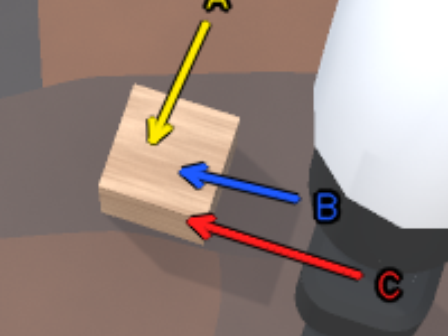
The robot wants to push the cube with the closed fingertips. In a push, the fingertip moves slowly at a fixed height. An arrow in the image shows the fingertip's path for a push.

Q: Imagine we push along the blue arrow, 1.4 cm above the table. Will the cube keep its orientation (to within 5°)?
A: Yes
